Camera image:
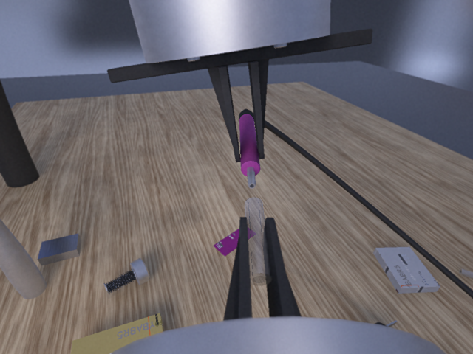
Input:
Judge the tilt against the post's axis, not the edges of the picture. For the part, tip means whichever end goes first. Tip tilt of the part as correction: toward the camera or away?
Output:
As correction, the tip should be tilted 1.7° away from the camera.
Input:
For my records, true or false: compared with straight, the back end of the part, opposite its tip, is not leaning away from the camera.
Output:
False
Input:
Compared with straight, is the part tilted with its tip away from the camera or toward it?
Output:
It's tilted with its tip toward the camera.
